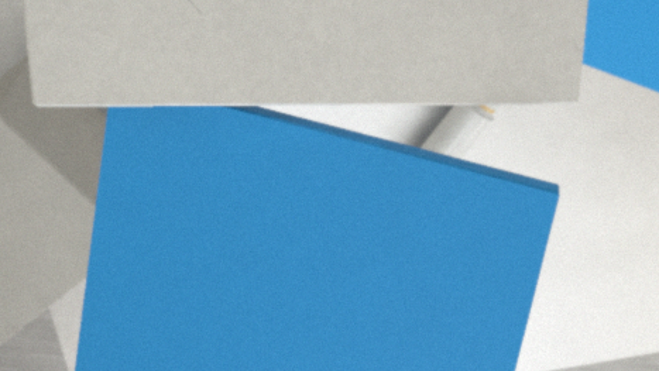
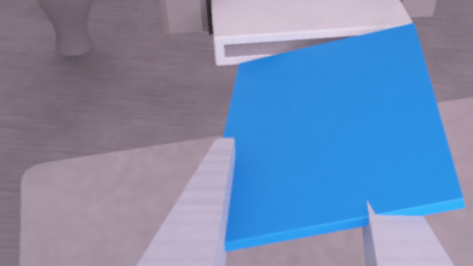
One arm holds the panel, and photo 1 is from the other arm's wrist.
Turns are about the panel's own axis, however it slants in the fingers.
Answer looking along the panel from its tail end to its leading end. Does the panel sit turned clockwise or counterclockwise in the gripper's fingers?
Counterclockwise
